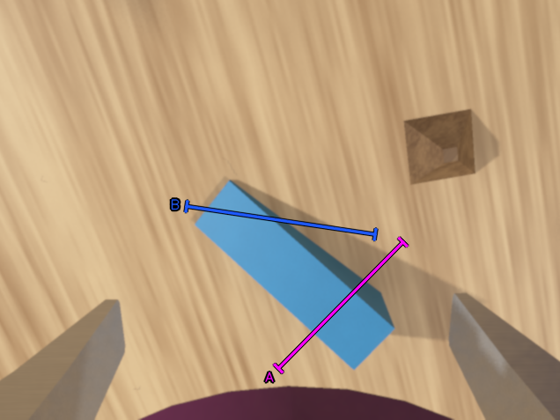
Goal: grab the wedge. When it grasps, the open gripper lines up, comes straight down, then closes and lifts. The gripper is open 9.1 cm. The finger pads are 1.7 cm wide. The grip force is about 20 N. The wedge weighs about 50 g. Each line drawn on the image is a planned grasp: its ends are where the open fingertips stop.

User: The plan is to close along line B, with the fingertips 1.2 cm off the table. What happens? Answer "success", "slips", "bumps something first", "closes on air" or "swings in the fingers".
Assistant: slips
